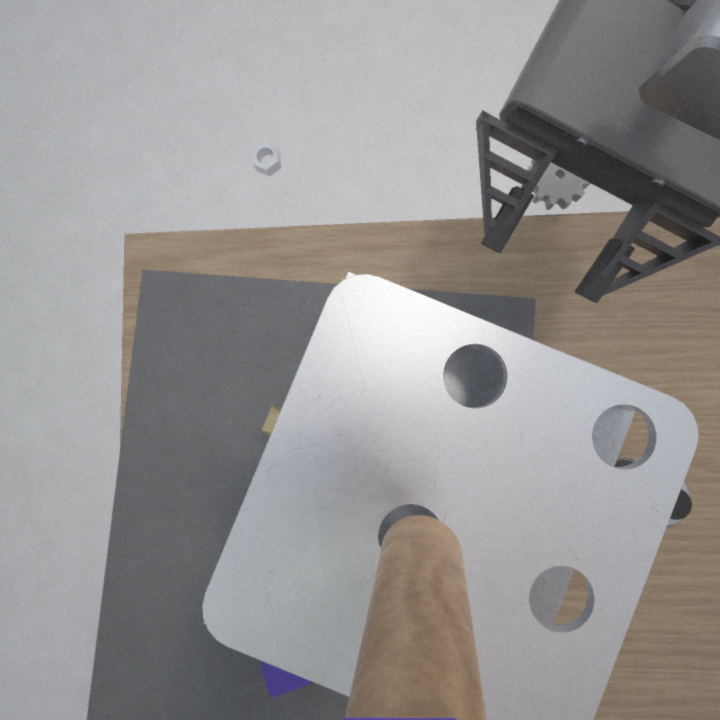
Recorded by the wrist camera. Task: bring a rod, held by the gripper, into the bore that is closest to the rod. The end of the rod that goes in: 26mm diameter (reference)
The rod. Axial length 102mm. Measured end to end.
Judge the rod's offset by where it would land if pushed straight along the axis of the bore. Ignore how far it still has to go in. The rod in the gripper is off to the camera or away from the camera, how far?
To the camera, 7.4 mm.
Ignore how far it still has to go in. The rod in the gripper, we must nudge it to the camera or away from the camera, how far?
Away from the camera, 7.4 mm.
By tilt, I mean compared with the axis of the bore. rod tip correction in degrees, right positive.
-11
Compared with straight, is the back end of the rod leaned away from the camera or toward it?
Away from the camera
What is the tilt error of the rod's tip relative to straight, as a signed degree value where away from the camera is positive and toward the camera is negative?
-3°
